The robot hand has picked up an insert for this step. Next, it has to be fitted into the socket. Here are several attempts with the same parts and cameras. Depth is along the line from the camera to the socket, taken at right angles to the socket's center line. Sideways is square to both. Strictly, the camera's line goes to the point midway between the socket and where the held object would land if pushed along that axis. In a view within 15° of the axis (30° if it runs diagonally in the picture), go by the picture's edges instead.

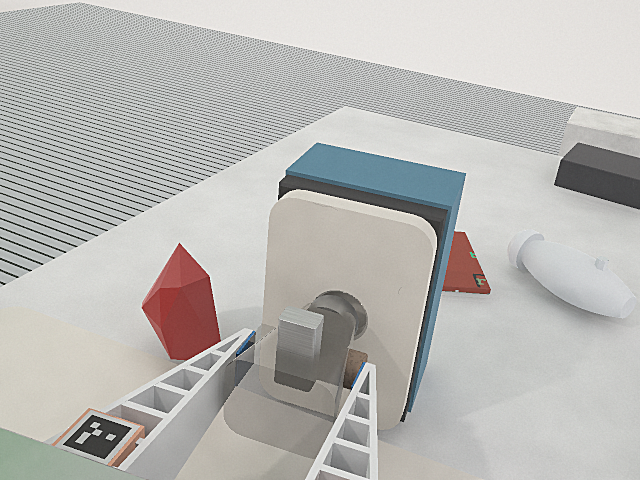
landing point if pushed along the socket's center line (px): [334, 316]
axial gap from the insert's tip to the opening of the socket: 1 mm

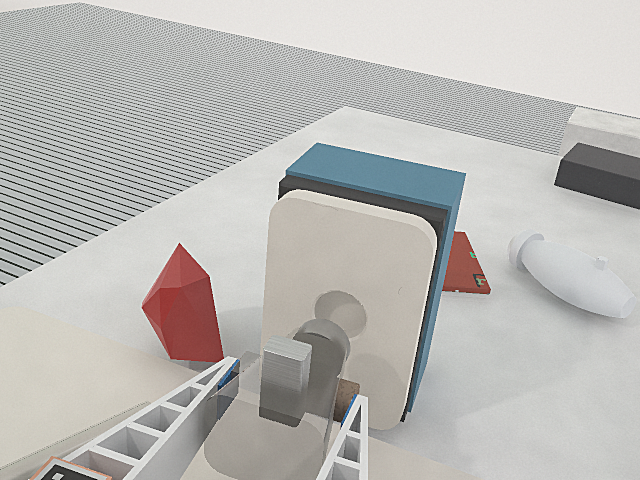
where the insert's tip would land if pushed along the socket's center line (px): [339, 316]
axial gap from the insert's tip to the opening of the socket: 18 mm

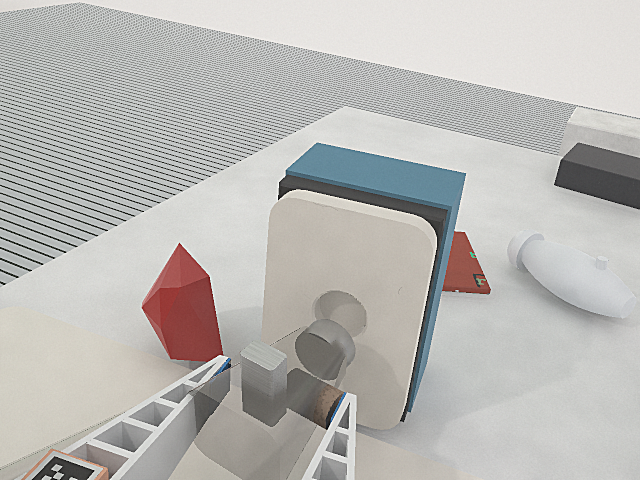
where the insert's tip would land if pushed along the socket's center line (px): [343, 323]
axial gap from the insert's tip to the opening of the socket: 13 mm

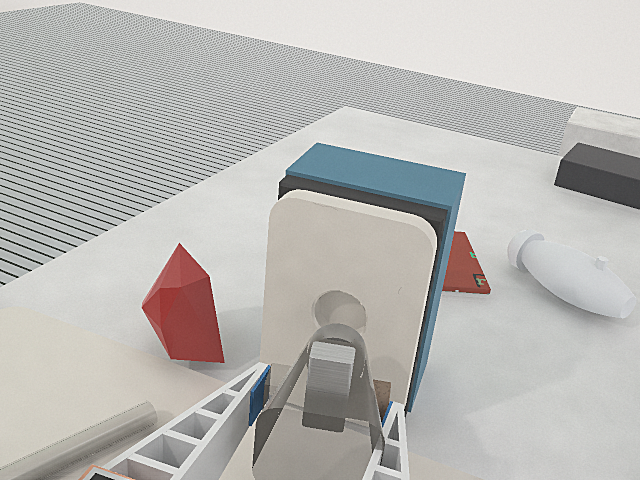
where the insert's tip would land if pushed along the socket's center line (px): [351, 321]
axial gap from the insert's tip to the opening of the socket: 17 mm

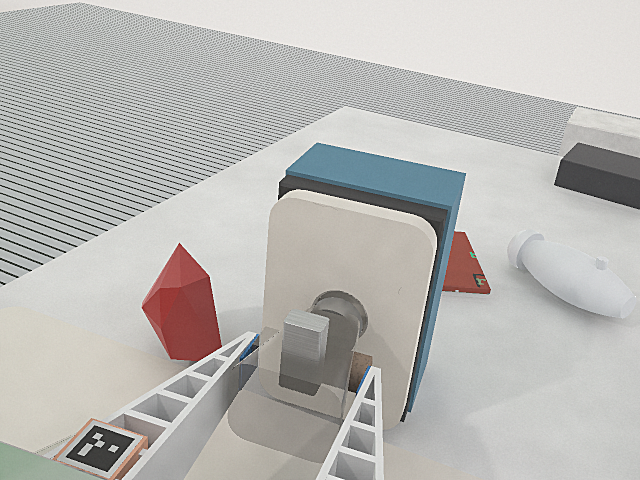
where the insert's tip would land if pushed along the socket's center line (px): [339, 316]
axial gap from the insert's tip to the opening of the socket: 3 mm
